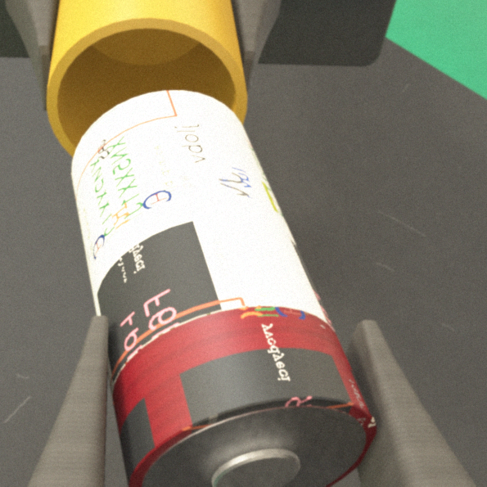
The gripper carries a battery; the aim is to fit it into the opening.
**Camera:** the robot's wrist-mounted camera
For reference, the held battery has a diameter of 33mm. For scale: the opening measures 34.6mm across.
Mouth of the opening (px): (146, 108)
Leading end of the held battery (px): (160, 164)
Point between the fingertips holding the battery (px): (228, 347)
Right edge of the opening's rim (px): (236, 106)
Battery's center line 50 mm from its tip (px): (231, 396)
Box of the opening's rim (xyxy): [57, 28, 236, 176]
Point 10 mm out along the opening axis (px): (147, 141)
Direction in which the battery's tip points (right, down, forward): [-0.18, -0.72, 0.67]
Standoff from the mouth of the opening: 12 mm
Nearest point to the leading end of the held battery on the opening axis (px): (147, 148)
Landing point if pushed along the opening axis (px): (158, 124)
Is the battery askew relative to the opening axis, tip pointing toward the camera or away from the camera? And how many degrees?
Toward, 1°
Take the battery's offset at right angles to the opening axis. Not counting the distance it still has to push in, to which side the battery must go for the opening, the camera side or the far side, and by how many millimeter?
To the camera side, 4 mm.
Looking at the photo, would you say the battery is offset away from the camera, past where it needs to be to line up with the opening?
Yes
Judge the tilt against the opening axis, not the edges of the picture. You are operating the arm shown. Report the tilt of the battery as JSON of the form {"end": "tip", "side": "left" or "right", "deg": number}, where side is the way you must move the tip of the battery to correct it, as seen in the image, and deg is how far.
{"end": "tip", "side": "right", "deg": 10}
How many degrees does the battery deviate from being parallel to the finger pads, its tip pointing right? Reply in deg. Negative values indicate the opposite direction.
-10
